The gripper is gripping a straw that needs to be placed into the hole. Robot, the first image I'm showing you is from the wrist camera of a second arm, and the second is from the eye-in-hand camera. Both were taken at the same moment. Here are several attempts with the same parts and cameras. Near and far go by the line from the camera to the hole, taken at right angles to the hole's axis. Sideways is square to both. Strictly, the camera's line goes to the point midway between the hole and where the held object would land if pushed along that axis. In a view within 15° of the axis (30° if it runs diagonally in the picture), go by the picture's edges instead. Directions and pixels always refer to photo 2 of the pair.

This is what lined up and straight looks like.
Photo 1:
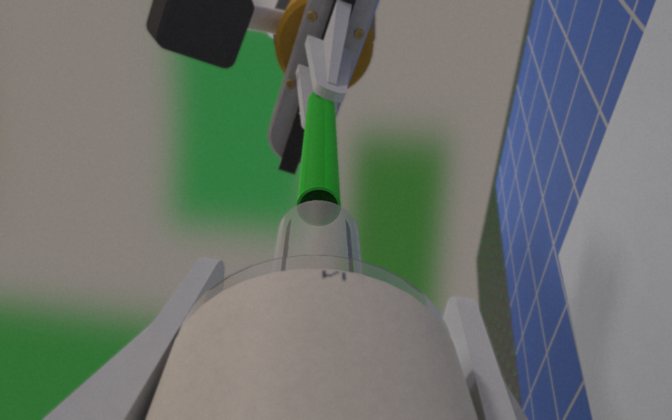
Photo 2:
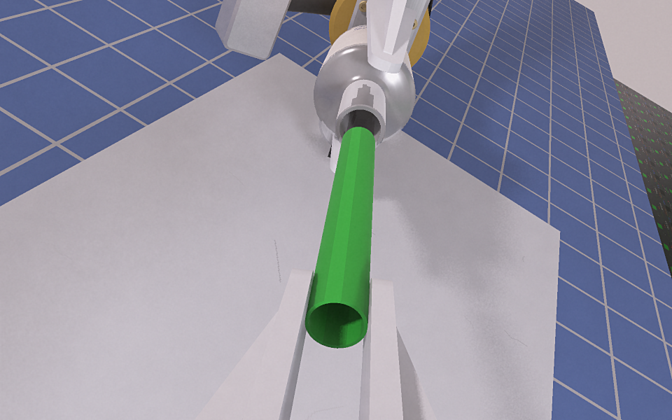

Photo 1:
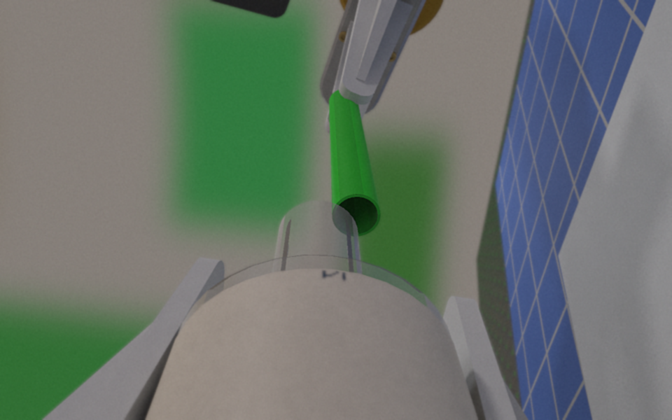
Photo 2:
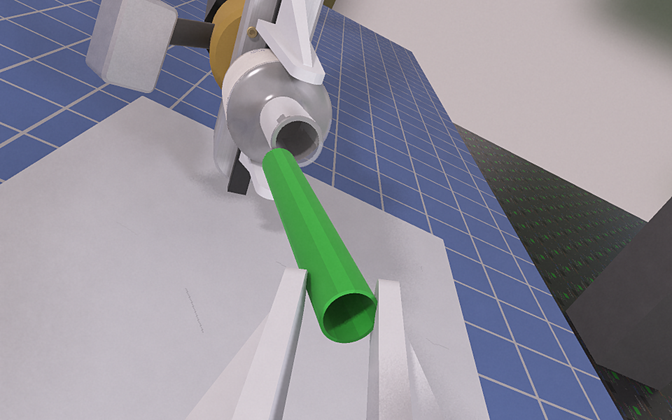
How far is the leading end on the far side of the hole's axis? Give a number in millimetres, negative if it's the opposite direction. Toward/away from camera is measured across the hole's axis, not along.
+2.5
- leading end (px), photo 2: (278, 164)
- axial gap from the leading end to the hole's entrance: 1.9 mm

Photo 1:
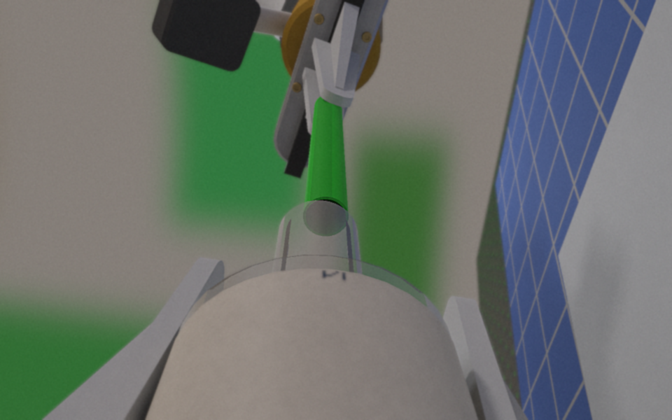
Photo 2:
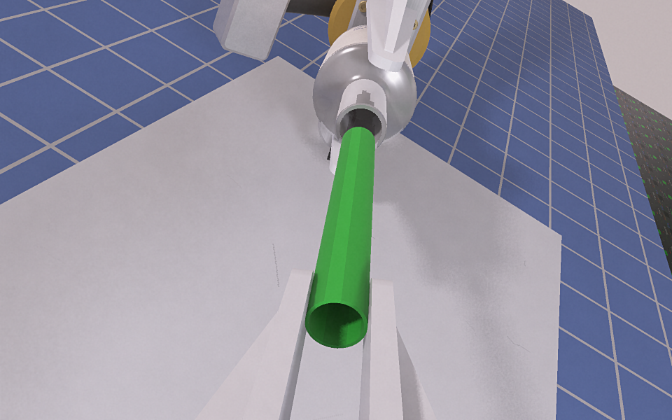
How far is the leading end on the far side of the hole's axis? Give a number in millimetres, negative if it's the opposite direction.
+1.6
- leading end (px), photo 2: (358, 143)
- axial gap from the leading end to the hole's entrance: 7.9 mm

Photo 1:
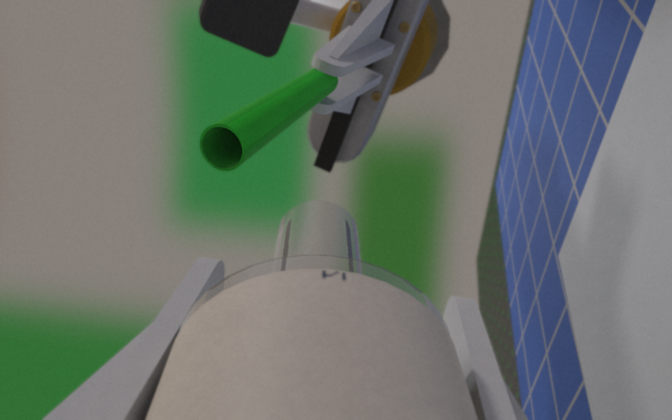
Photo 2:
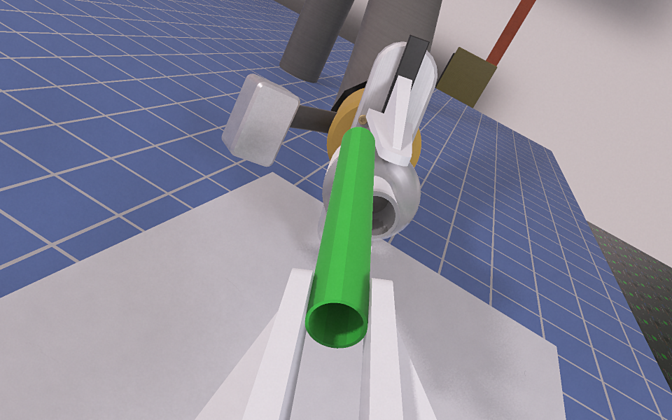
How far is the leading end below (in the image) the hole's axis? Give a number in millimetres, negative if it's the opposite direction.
-24.1
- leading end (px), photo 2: (358, 143)
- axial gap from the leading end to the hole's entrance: 8.2 mm

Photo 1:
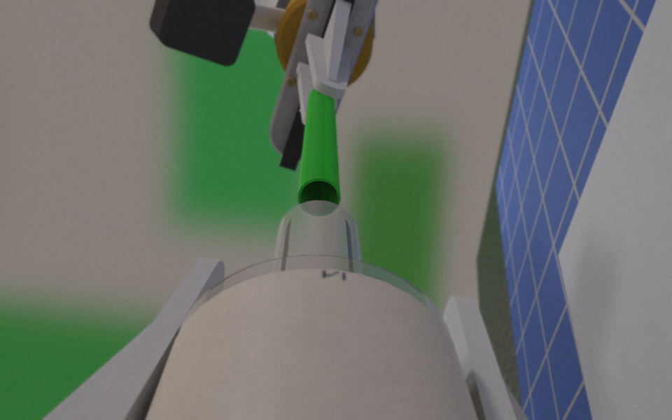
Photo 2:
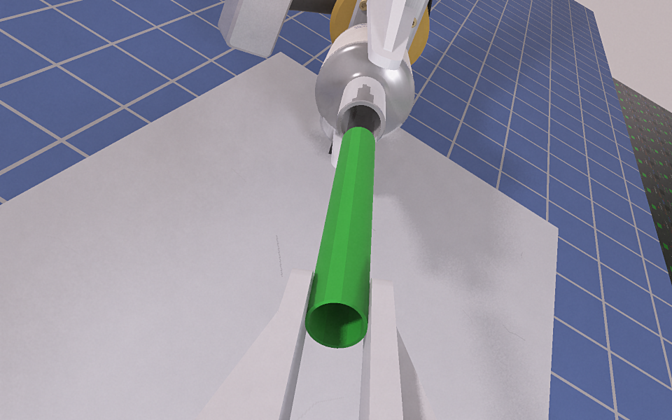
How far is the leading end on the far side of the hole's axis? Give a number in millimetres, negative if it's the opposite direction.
0.0
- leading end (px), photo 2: (358, 143)
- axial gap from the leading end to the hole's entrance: 16.2 mm
